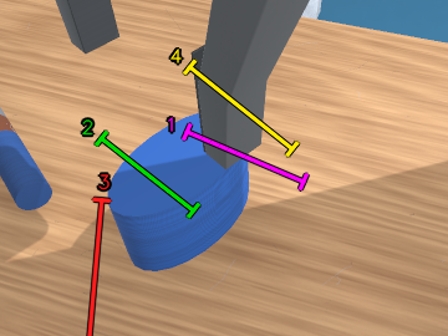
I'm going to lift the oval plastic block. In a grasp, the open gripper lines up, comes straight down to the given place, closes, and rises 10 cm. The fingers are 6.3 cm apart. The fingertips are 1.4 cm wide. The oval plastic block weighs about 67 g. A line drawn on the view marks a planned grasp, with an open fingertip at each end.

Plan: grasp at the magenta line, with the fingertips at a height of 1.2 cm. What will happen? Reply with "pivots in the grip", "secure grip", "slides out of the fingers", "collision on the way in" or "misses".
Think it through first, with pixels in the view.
Open fingertips: (187, 131) and (303, 181)
Way in: clear.
The fingers overlap it by 2.9 cm from their tips.
They meet a corner or a slope.
That's too steep for friction to hold.
Answer: slides out of the fingers
